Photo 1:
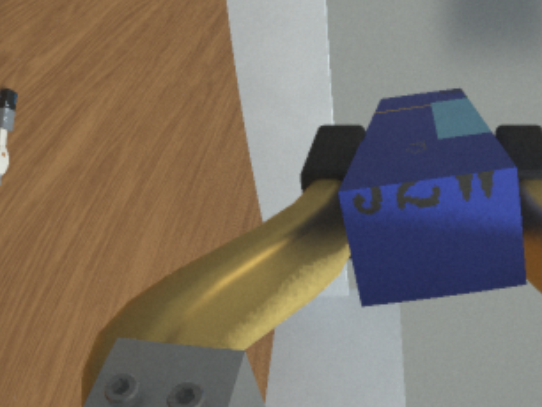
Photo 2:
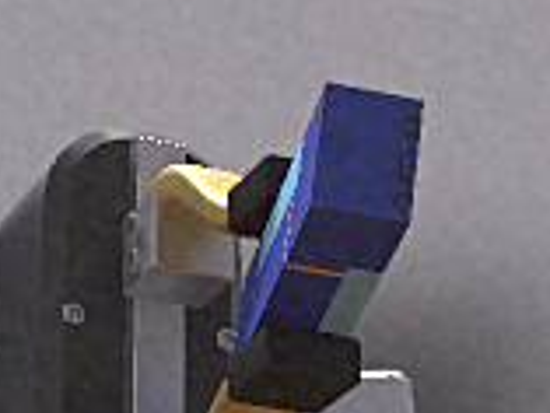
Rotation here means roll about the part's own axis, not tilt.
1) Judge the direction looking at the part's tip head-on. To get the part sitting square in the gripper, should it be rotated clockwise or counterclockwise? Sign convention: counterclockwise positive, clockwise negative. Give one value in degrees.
8
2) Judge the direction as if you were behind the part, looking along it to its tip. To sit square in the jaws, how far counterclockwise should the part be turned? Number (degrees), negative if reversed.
-8
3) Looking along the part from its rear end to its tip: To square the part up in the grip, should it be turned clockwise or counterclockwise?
Clockwise
